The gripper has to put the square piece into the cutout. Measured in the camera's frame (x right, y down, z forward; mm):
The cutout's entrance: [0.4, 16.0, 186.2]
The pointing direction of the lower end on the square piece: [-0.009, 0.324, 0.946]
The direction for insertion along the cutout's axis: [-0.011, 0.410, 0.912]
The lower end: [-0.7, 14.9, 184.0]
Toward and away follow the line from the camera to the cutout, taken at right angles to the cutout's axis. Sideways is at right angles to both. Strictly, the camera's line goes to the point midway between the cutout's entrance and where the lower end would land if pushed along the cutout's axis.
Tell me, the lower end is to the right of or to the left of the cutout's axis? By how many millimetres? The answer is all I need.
1.1 mm left
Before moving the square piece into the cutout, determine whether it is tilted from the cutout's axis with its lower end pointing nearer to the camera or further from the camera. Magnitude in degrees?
5° further
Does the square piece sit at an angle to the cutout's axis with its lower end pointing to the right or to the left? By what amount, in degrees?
0°
